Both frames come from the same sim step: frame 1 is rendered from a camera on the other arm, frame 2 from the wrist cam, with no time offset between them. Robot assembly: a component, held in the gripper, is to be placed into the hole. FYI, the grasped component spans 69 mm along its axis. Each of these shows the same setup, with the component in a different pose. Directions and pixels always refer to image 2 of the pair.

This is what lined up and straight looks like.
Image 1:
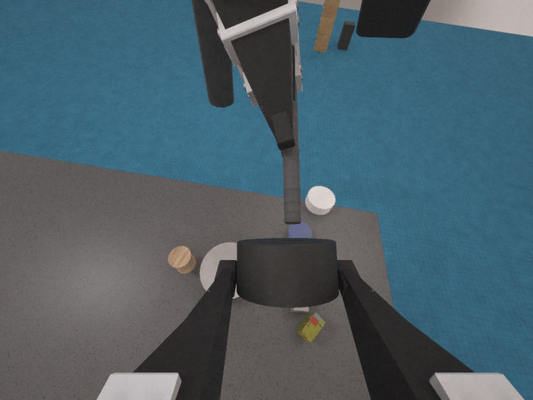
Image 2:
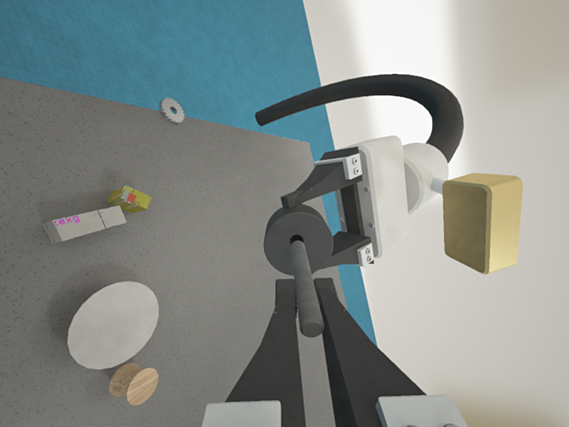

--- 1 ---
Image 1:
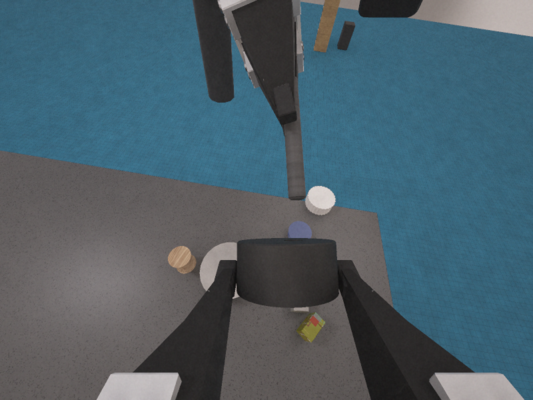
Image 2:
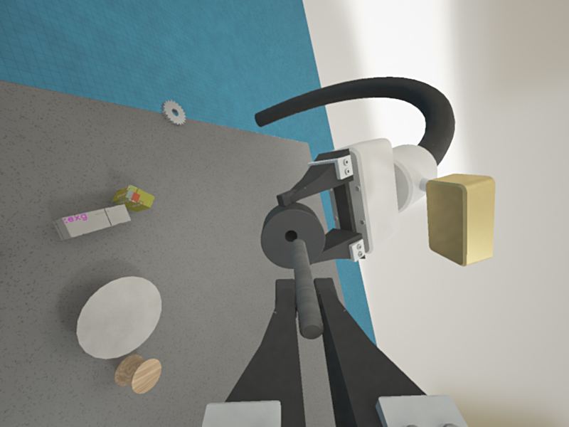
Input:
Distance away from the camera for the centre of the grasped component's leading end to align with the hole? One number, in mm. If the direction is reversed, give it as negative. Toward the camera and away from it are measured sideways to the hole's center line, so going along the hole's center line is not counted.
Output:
2.5
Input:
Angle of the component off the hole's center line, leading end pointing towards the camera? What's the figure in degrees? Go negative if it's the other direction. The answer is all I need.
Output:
1.9
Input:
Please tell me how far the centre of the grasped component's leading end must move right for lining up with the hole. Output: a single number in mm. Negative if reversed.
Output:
-4.1
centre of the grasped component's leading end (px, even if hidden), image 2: [298, 244]
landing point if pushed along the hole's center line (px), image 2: [296, 232]
